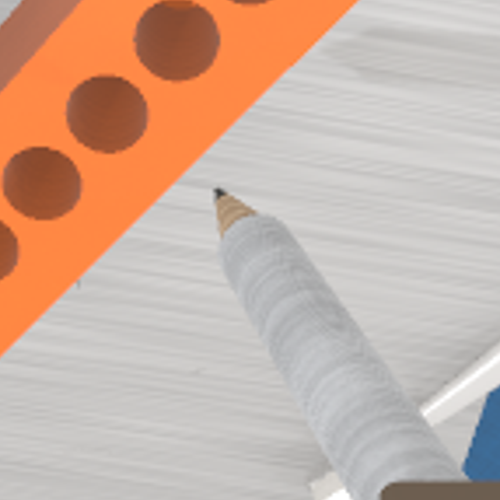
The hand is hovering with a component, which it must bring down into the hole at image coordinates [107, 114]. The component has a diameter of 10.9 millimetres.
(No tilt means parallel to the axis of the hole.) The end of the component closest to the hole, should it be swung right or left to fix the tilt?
It should be swung right.
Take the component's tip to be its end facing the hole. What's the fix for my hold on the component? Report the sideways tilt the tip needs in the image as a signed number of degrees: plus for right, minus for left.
12°
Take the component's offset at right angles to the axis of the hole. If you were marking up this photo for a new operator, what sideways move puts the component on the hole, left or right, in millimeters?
Left, 19.0 mm
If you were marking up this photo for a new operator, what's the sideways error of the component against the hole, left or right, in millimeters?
Right, 19.0 mm
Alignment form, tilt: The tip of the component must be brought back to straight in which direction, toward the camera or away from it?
The tip must be brought back 6° toward the camera.
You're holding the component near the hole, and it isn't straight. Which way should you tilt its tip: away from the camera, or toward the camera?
toward
